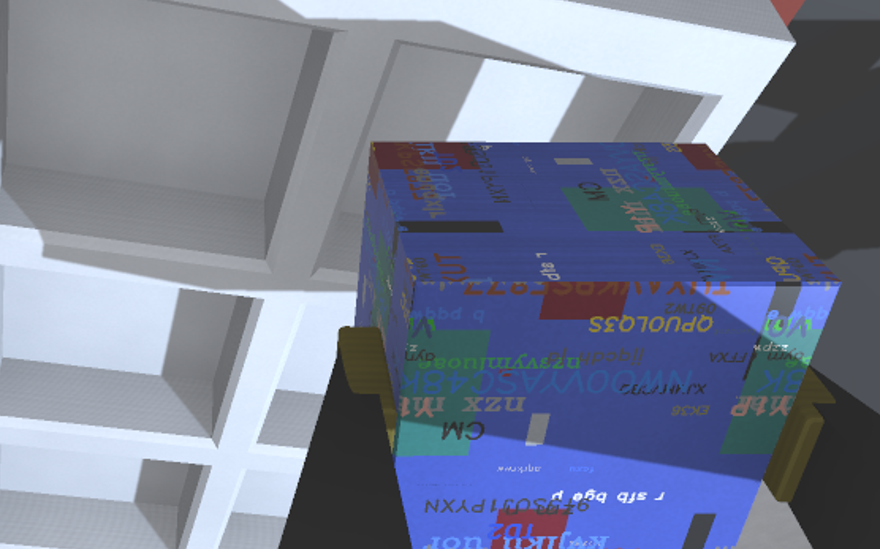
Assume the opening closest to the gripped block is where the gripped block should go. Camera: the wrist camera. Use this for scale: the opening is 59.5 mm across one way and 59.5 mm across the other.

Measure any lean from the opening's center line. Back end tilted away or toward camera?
toward
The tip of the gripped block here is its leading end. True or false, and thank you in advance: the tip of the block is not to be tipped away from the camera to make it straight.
True
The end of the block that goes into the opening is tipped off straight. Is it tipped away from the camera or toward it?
away
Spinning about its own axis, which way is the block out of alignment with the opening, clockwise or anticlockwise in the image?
It's out anticlockwise.
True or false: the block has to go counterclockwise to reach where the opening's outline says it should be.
False.
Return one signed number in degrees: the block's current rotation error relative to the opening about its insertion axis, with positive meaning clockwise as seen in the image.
-10
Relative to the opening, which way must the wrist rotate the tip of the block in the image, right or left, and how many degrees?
Right, 7 degrees
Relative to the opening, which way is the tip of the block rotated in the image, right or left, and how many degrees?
Left, 7 degrees
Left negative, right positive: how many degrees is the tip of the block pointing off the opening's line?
-7°
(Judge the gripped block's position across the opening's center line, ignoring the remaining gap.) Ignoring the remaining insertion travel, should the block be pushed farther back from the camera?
Yes.
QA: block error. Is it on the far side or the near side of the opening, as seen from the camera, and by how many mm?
Near side, 0.7 mm
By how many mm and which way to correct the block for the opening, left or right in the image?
1.3 mm right
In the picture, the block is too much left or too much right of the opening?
Too much left
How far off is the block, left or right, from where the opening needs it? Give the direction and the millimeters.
1.3 mm left
